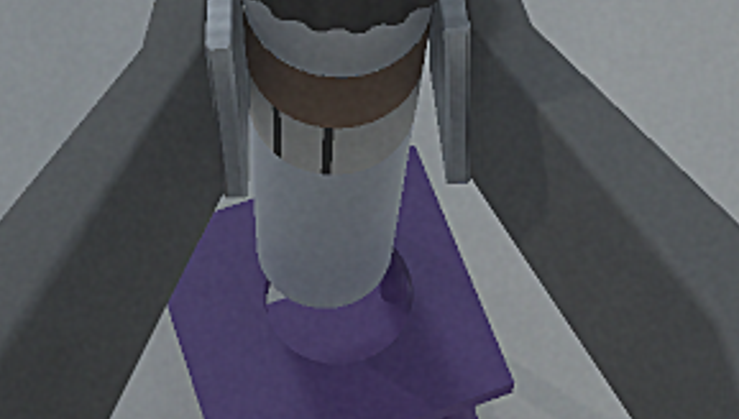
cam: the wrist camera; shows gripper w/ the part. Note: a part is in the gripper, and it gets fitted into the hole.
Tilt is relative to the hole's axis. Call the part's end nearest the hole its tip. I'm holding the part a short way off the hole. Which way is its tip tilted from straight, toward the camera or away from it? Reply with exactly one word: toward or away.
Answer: away
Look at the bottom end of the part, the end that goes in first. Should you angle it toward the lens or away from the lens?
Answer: toward
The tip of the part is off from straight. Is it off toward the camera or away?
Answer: away
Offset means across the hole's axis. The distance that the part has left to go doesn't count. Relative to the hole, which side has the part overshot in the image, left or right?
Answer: Left
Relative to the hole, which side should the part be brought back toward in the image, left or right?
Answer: Right
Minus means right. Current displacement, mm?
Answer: 1.4 mm
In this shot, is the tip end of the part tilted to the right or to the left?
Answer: It's tilted to the left.
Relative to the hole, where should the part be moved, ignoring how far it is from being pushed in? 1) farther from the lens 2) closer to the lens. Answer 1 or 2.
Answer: 2
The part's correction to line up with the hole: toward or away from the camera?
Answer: Toward
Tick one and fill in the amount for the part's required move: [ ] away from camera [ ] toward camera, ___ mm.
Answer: Toward camera, 5.6 mm
